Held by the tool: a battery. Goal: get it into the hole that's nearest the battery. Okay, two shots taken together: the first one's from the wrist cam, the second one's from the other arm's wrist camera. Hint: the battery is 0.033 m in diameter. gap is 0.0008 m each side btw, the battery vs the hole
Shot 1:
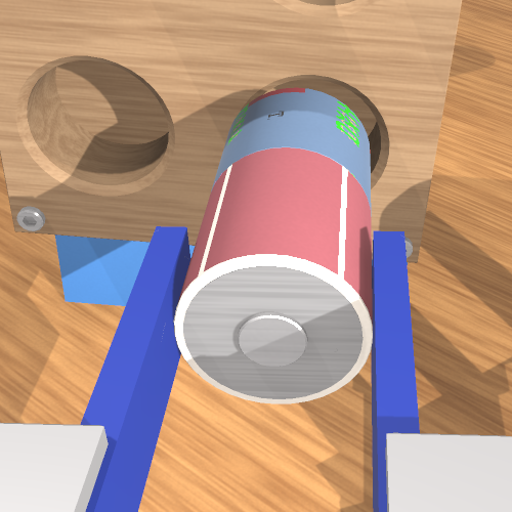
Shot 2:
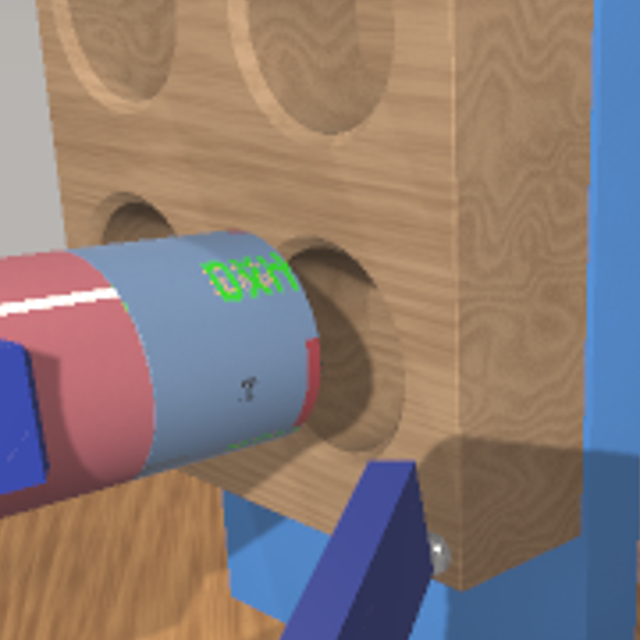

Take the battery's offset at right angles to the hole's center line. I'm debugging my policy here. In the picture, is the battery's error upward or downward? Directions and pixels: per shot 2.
Upward

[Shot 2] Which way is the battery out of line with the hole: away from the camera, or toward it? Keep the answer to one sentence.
It is out of line away from the camera.
